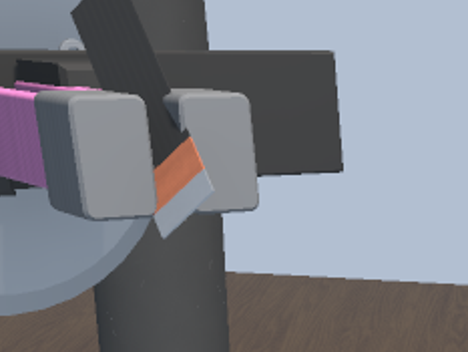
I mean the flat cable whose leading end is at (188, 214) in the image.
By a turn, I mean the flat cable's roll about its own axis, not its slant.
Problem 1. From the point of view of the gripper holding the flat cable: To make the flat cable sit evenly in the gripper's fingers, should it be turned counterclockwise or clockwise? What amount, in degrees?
Clockwise, 32°

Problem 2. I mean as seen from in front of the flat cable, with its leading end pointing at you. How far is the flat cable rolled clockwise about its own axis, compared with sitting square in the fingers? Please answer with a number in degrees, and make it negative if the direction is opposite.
32

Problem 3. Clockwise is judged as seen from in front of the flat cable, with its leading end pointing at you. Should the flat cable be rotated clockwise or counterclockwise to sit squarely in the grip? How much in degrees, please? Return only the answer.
Counterclockwise, 32°
